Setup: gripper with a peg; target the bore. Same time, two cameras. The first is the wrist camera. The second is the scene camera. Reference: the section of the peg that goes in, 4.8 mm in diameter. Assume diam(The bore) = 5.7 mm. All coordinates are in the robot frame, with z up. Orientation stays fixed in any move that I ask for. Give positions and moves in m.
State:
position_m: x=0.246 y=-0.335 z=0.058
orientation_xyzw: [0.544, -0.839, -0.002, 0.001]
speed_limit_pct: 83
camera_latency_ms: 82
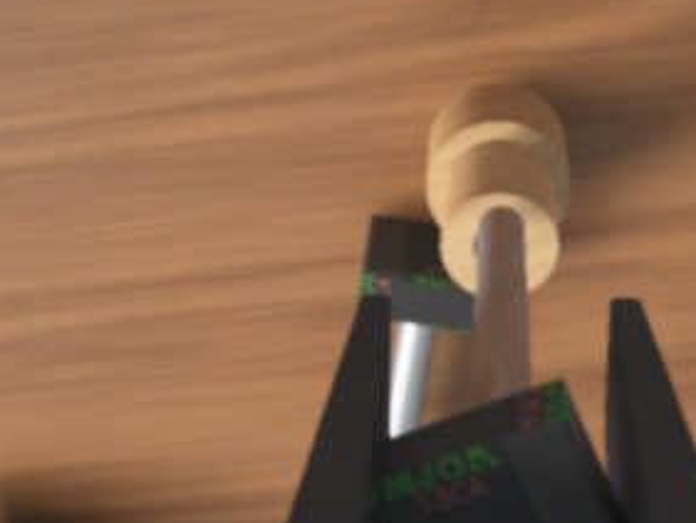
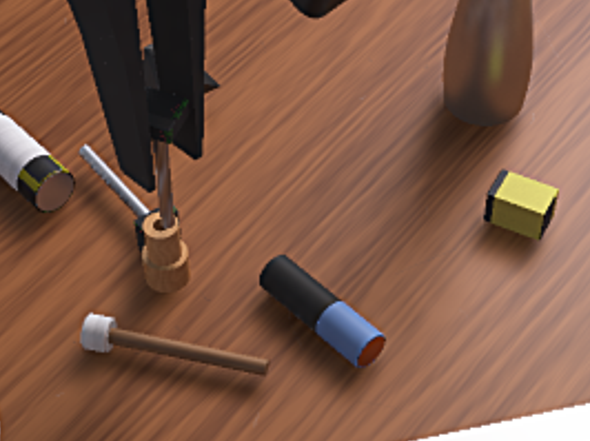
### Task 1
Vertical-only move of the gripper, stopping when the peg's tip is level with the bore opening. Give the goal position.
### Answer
x=0.246 y=-0.335 z=0.054

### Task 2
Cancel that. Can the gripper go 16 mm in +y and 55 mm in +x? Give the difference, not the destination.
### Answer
x=0.055 y=0.016 z=0.000
